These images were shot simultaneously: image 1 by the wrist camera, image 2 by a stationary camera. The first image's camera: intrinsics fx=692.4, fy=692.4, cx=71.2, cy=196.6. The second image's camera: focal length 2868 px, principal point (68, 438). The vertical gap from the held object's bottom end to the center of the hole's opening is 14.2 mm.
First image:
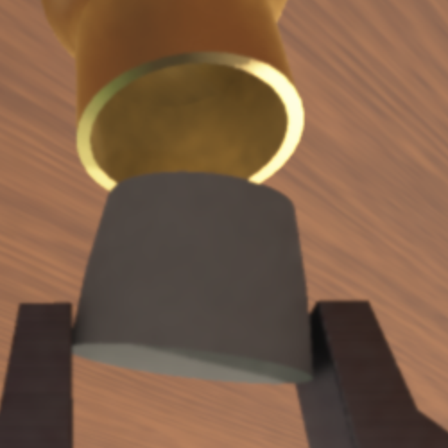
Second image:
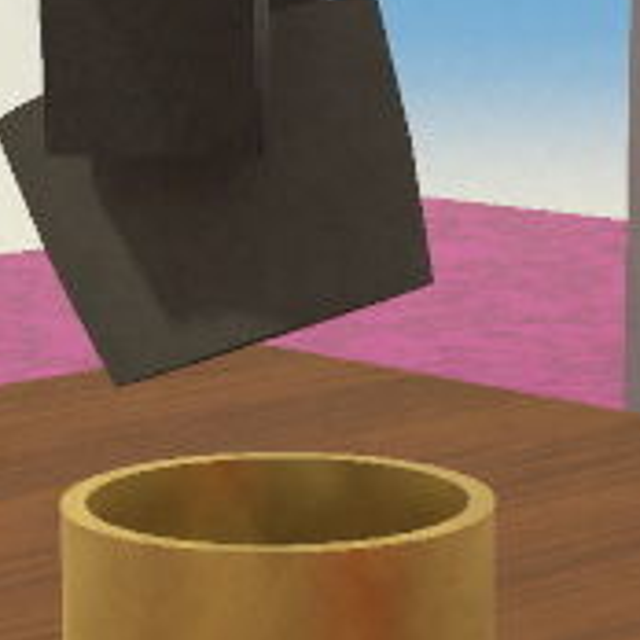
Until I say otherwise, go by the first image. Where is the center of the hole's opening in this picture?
(188, 138)
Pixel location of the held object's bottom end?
(198, 206)
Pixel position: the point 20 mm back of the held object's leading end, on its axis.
(188, 335)
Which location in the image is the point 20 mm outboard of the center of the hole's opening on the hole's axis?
(202, 236)
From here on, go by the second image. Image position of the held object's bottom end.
(273, 336)
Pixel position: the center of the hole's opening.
(276, 498)
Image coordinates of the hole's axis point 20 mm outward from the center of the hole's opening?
(274, 268)
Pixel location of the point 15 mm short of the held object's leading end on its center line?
(218, 168)
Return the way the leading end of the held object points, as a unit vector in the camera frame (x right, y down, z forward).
[0.31, 0.95, 0.00]
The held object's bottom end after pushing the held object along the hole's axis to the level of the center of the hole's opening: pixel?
(275, 498)
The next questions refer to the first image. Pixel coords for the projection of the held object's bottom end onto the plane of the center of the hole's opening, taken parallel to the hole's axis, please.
(188, 139)
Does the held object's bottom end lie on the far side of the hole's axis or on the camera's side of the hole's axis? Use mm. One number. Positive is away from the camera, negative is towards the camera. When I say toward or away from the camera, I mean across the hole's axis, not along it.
0
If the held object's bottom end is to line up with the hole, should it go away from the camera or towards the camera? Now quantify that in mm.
0 mm
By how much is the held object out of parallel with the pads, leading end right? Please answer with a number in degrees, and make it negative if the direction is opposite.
8
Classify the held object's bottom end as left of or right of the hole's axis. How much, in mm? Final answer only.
0 mm
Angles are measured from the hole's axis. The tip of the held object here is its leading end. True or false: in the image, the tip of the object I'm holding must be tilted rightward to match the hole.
False
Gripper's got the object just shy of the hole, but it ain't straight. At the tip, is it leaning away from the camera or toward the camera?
Toward
